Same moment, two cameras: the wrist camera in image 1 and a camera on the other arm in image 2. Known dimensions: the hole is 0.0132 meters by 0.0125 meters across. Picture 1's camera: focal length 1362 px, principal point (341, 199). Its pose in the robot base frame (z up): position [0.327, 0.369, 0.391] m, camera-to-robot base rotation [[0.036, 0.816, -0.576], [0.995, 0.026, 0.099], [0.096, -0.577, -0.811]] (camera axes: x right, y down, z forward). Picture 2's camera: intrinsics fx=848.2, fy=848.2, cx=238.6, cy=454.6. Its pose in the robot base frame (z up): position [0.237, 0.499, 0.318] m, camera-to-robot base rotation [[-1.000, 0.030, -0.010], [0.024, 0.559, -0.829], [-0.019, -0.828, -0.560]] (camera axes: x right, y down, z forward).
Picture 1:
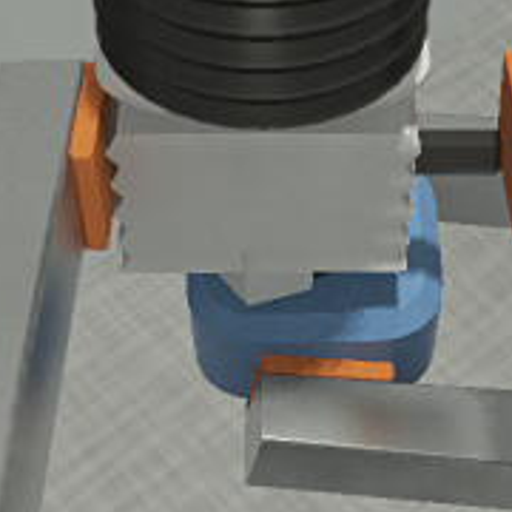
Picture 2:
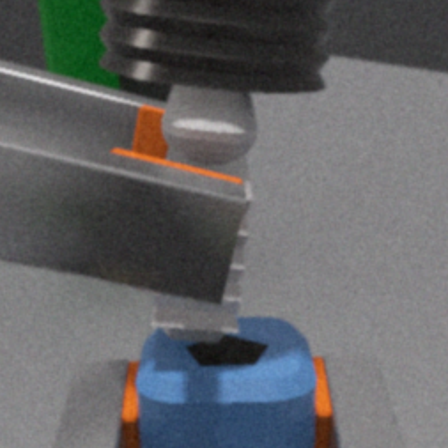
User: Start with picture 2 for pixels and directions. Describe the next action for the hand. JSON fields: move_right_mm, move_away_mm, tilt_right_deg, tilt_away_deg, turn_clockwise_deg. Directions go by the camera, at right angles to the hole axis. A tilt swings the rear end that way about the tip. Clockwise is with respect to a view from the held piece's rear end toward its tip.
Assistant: {"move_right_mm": 5.0, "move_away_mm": -7.9, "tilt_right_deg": -6, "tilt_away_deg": 1, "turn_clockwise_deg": 0}
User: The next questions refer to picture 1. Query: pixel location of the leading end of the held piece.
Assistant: (265, 265)
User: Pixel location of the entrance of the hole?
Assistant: (331, 230)
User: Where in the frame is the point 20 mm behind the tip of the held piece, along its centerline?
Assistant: (263, 143)
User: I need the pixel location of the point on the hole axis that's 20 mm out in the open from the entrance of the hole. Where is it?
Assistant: (333, 124)
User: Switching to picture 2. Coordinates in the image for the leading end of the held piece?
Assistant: (194, 328)
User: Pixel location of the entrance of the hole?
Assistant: (227, 351)
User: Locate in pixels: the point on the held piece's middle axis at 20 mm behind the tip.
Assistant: (203, 202)
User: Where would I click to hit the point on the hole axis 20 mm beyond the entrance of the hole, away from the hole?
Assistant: (224, 218)
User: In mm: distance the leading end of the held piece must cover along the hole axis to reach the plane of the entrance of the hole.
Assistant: 0.8 mm
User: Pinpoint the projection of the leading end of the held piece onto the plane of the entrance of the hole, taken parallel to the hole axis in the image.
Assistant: (194, 333)
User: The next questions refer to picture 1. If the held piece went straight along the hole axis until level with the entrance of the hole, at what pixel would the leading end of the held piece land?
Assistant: (265, 268)
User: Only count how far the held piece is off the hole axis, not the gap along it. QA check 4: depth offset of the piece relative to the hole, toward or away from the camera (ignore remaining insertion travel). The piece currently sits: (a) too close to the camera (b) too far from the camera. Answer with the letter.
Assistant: a
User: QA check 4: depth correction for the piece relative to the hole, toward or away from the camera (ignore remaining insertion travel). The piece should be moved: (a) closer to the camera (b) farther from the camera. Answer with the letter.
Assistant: b
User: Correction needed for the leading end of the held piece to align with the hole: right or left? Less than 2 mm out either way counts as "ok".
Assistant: right
